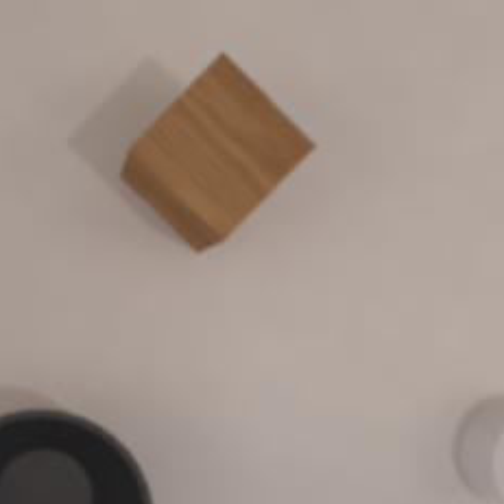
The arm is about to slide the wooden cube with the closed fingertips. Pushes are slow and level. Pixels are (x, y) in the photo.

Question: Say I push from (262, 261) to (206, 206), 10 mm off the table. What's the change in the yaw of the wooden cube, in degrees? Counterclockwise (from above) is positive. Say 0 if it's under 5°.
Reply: -21
